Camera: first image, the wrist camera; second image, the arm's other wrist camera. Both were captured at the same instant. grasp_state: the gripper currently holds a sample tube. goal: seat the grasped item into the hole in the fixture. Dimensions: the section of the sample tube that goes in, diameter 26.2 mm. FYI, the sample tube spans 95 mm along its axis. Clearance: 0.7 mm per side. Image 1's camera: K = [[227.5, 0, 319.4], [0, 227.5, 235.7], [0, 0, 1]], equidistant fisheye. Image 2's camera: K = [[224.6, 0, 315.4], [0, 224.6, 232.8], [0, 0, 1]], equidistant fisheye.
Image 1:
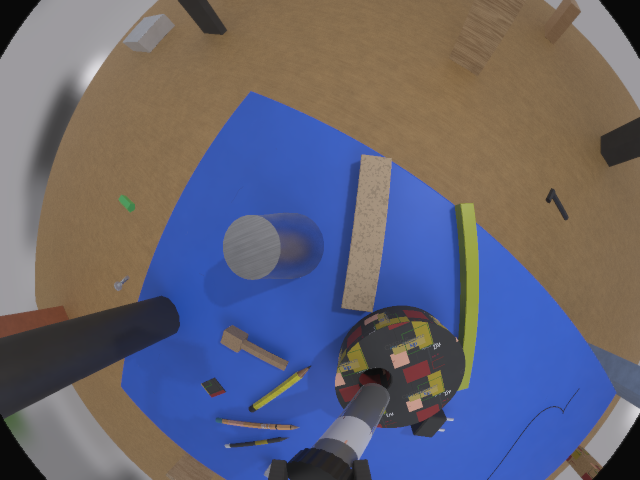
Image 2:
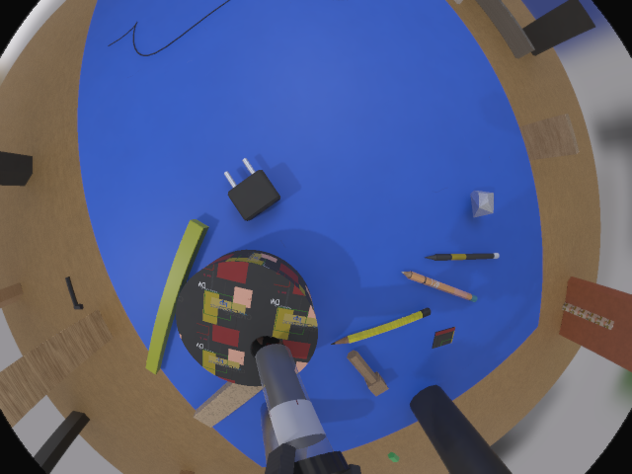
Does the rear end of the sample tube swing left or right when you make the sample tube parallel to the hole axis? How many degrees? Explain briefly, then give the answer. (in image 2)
Tip at [272, 354]
50 mm back along its center line: [292, 413]
If it were straight, that would be at [268, 404]
The difference has a component of 26.0 px right
At about 1.77 px/mm, that's 26.0 / 1.77 = 14.7 mm
Its rear end leans asin(14.7 / 50) = 17° that way, so its tip points left
Final answer: 17° left
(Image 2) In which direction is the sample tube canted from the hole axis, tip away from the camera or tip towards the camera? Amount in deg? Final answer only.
12° towards
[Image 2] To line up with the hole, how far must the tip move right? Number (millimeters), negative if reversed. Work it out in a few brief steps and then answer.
Tip at [272, 354], hole at [268, 350]
Gap along the axis ≈ 11.6 mm
Pushed straight in, it lands at [273, 345]
Its miss has a component of 4.7 px right
Scale that way ≈ 1.29 px/mm
Offset = 4.7 / 1.29 = 3.6 mm
Final answer: -3.6
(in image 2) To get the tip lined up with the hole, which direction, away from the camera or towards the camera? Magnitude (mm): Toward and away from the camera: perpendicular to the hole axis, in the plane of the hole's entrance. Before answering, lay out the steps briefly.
Image 2: tip at [272, 354], hole at [268, 350]
Image 1: tip at [374, 395], hole at [375, 381]
Let g be the gap along the axis, d the offset away from image 2's camera, and s the offset to the right in image 2
s ≈ 3.7 mm
In image 2 it looks 2.3 mm out along the axis: 0.59 g + 0.8 d - 0.01 s = 2.3
In image 1 it looks 11.9 mm out along the axis: 0.58 g - 0.8 d + 0.18 s = 11.9
Solving: g = 11.6 mm, d = -5.6 mm
Final answer: 5.6 mm away
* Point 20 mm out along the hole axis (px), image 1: [376, 395]
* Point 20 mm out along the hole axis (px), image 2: [266, 366]
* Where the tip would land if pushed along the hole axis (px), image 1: [373, 387]
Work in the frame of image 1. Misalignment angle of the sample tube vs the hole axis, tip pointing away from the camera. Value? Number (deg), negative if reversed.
8
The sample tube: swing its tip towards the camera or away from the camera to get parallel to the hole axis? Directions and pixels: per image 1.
Towards
